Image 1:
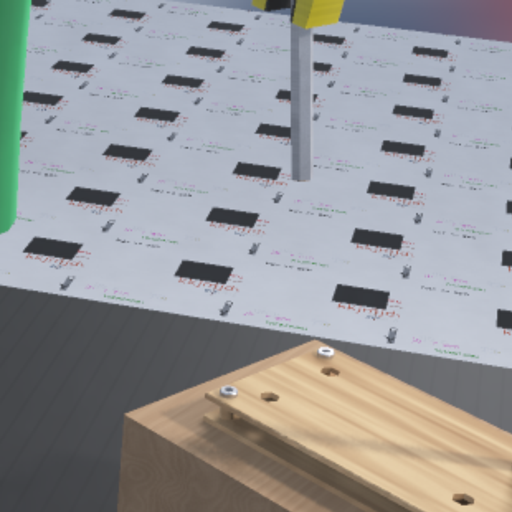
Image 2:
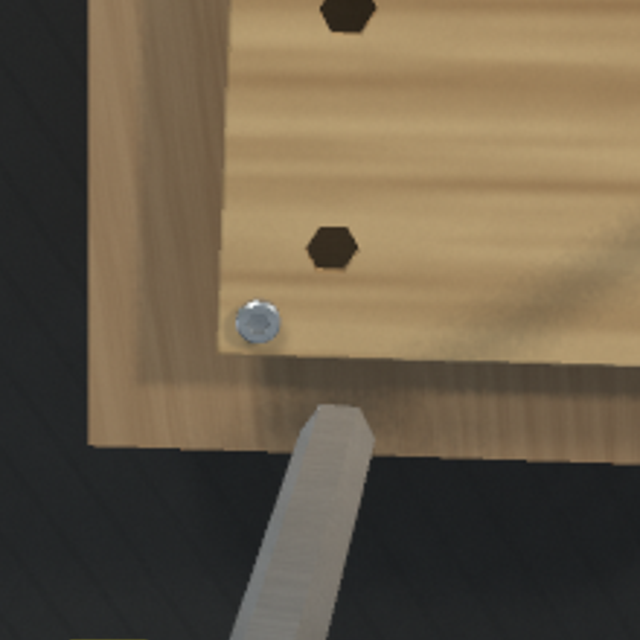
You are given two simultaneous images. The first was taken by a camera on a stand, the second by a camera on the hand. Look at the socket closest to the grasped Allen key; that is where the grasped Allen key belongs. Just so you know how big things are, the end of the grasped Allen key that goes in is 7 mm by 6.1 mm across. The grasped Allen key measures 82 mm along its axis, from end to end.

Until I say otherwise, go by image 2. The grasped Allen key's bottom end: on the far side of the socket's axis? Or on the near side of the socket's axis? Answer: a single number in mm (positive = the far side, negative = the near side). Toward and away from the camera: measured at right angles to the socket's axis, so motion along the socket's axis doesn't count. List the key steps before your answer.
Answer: Image 2: tip at (338, 433), socket at (332, 250)
Image 1: tip at (302, 179), socket at (269, 397)
Let g be the gap along the axis, d the offset away from image 2's camera, and s the offset to the right in image 2
s ≈ -1.2 mm
In image 2 it looks 17.0 mm out along the axis: 0.3 g + 0.95 d + 0.01 s = 17.0
In image 1 it looks 68.9 mm out along the axis: 0.88 g - 0.4 d - 0.24 s = 68.9
Solving: g = 75.3 mm, d = -5.9 mm
=> -5.9
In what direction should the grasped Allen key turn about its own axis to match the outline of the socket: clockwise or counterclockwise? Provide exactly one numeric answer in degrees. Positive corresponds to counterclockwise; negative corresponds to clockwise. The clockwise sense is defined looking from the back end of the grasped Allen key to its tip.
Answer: 1
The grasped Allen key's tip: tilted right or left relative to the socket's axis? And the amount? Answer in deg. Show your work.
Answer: Tip at (338, 433)
30 mm back along its center line: (294, 582)
If it were straight, that would be at (350, 581)
The difference has a component of 55.8 px left
At about 12.7 px/mm, that's 55.8 / 12.7 = 4.4 mm
Its back end leans asin(4.4 / 30) = 8° that way, so its tip points right
=> Right, 8 degrees
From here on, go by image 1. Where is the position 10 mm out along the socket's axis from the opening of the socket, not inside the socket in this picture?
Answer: (272, 370)
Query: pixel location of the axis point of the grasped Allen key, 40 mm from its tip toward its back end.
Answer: (301, 50)
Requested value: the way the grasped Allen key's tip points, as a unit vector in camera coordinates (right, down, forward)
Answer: [0.05, 0.92, 0.38]
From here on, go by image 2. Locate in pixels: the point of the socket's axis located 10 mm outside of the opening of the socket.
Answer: (334, 273)
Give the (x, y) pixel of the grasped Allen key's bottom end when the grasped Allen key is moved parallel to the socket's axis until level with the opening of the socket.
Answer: (319, 210)
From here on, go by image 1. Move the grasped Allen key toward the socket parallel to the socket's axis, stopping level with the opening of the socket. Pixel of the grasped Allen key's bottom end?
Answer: (275, 390)
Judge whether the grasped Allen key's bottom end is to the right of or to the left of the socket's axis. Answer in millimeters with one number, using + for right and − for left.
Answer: 1.8
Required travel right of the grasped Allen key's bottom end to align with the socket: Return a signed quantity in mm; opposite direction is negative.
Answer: -1.8
